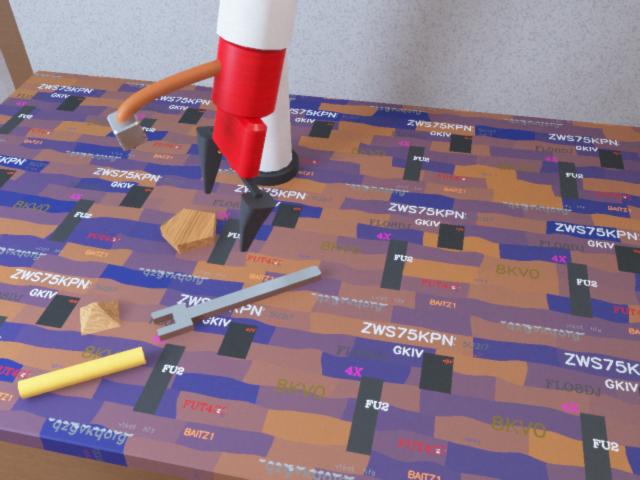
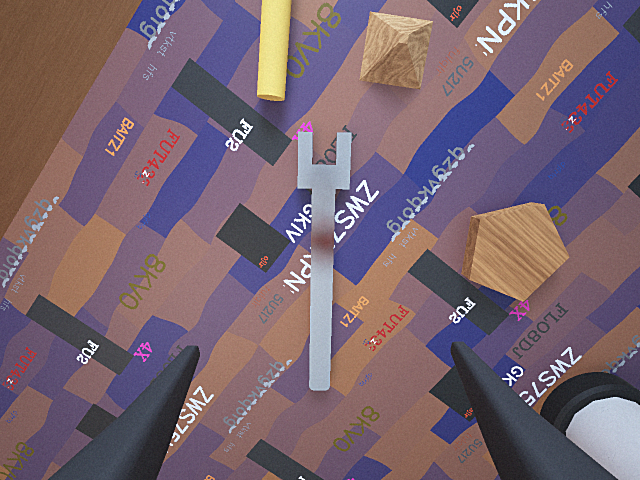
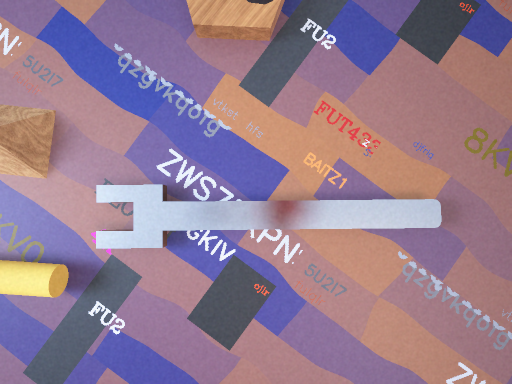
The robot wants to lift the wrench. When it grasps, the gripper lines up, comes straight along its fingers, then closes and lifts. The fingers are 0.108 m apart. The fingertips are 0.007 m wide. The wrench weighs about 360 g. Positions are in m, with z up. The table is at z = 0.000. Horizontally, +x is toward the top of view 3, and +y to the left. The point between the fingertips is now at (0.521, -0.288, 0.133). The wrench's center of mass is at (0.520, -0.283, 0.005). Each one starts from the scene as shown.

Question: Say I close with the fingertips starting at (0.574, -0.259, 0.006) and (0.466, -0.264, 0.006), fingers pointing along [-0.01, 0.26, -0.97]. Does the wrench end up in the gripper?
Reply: Yes

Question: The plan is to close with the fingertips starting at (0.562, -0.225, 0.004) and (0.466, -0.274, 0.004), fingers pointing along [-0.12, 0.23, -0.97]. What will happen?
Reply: It swings in the fingers, since they grip too far from its center of mass.

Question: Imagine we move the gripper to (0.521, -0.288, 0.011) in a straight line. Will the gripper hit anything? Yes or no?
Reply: No

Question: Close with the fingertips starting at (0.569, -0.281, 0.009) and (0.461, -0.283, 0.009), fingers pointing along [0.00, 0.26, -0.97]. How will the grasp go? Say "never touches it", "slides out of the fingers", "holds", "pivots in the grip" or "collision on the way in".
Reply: holds

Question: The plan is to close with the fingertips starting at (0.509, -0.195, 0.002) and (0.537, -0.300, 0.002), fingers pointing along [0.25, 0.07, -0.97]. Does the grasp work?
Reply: No.

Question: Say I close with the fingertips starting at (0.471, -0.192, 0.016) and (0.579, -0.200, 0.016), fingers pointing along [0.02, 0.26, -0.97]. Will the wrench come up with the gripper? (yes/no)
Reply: no

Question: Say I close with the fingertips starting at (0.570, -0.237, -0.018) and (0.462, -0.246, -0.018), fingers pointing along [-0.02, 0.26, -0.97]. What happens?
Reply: A finger hits the table on the way in.

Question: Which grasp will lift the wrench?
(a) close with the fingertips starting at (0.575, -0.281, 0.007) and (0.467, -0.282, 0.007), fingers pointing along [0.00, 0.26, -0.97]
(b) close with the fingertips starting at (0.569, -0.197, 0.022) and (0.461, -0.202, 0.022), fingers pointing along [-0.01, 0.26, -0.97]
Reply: (a)

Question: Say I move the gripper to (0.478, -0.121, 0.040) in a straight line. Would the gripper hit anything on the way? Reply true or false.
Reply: false
